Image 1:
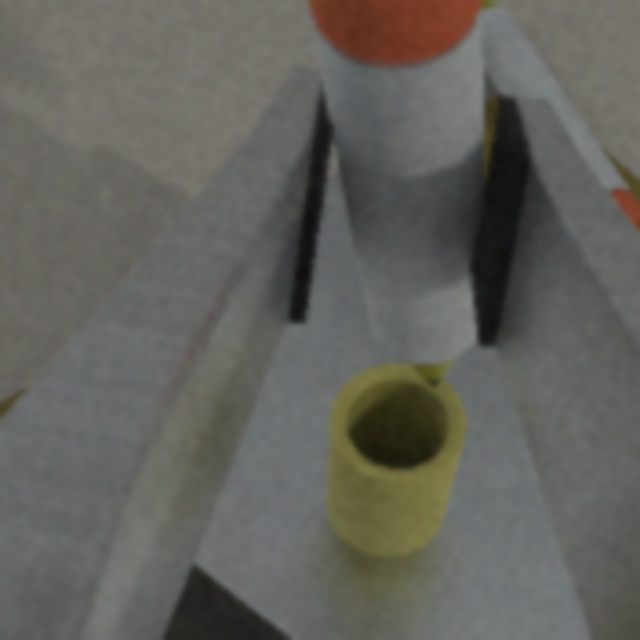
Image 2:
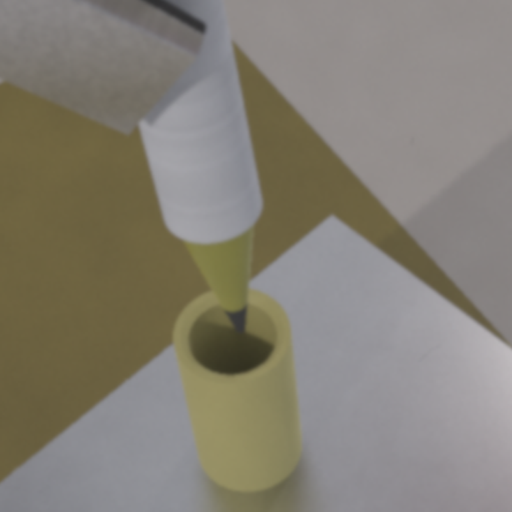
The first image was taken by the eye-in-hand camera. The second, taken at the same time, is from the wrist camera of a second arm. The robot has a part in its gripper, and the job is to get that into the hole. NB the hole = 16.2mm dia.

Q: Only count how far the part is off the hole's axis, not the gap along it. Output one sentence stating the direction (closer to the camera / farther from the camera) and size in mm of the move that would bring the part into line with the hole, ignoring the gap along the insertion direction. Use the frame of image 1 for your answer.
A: Move it 4 mm closer to the camera.
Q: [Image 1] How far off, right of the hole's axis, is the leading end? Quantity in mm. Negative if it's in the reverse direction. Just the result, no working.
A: 4
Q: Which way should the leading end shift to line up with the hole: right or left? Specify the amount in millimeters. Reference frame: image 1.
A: left, 4 mm
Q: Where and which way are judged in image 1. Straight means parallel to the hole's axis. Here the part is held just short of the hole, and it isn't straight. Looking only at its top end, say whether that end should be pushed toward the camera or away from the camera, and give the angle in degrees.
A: Away from the camera, 6°
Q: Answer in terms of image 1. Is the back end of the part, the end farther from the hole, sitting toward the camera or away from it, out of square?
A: Toward the camera
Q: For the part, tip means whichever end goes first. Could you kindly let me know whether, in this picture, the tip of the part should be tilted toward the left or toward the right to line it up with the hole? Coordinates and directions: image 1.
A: The tip should be tilted toward the left.
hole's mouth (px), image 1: [398, 421]
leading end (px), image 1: [433, 382]
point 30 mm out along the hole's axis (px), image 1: [410, 339]
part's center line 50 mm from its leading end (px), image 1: [420, 246]
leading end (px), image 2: [240, 329]
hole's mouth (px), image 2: [232, 333]
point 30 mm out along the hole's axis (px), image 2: [215, 228]
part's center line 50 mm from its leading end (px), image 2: [189, 103]
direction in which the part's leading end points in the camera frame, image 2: [0.08, 0.65, 0.76]
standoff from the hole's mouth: 9 mm
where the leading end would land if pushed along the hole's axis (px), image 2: [245, 357]
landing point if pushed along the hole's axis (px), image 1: [429, 404]
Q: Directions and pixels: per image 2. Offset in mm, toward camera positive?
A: 6 mm
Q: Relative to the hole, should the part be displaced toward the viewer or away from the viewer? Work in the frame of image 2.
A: Away from the viewer
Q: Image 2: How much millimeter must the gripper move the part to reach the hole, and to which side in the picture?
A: 2 mm to the left
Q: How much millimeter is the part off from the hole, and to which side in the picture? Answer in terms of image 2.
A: 2 mm to the right
